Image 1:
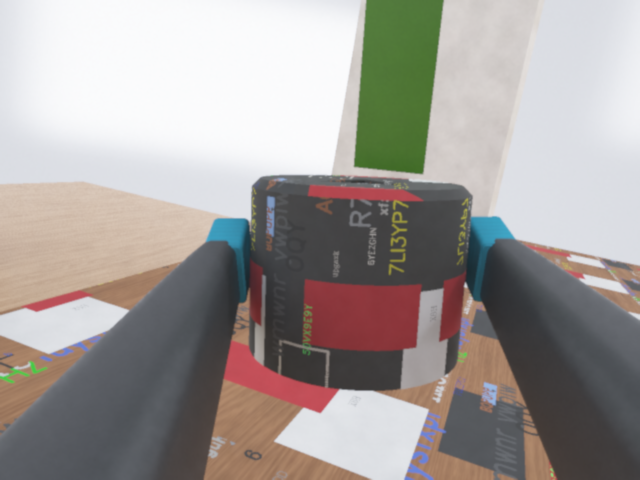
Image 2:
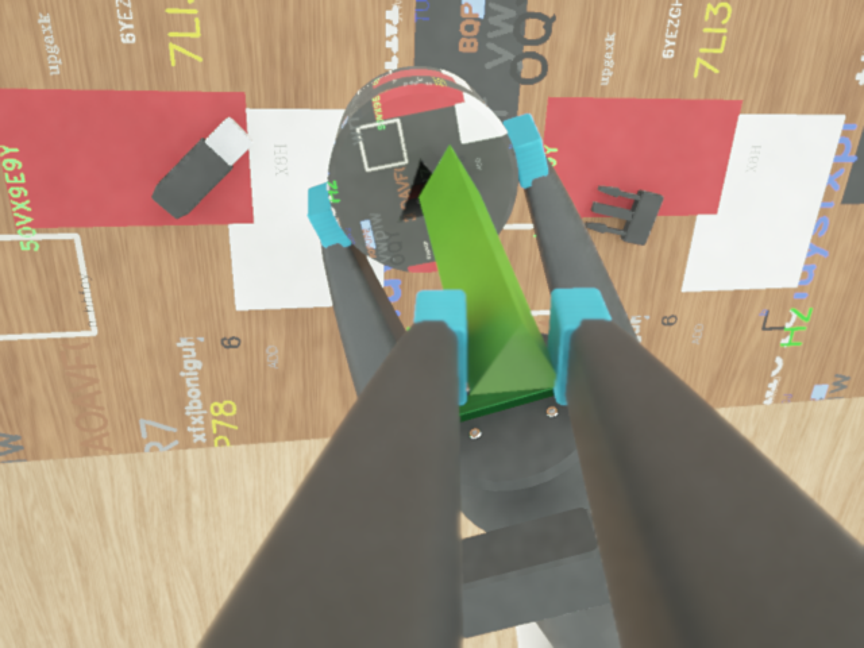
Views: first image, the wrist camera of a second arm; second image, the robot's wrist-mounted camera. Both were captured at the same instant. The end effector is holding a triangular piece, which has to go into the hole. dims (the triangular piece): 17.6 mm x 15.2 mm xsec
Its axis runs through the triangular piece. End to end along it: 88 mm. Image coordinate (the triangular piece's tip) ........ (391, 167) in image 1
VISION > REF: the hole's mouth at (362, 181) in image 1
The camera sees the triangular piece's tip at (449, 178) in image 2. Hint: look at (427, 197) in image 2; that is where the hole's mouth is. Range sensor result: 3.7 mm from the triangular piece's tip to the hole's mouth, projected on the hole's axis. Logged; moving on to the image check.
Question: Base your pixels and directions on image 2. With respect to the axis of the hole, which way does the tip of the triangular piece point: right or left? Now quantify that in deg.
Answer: left, 1 degree
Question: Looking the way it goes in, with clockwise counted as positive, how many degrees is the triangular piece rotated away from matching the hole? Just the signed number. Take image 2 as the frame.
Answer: +9
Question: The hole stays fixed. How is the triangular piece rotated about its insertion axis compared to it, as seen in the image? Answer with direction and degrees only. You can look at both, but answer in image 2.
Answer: clockwise 9 degrees
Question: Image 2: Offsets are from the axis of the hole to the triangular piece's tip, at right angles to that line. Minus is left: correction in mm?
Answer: -7 mm
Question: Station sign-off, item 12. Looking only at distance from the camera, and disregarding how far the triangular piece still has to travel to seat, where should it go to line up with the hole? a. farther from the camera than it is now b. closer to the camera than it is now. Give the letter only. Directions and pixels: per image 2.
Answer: a
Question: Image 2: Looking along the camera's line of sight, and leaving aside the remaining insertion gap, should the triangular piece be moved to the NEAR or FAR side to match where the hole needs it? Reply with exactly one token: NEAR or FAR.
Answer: FAR
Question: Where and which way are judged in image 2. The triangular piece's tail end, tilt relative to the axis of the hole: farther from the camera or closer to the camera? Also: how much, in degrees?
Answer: farther, 8 degrees
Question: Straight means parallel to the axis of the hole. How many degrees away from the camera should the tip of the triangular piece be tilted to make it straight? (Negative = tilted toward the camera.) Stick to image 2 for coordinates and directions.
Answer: 8°
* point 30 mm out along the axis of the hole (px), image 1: (369, 56)
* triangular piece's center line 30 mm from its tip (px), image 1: (403, 43)
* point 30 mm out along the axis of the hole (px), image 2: (435, 231)
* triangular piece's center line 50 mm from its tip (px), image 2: (481, 265)
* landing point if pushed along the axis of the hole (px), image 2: (448, 175)
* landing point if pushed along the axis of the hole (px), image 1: (390, 181)
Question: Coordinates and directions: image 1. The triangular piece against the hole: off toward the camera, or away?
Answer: away
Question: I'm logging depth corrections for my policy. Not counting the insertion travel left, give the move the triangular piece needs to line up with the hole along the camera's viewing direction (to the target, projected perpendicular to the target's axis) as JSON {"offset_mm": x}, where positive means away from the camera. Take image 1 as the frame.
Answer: {"offset_mm": -5}
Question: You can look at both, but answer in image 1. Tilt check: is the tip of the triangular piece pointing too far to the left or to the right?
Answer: left
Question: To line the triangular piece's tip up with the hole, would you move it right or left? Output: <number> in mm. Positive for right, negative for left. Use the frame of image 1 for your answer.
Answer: -7
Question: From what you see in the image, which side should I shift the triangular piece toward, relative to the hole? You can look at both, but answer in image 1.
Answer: The left
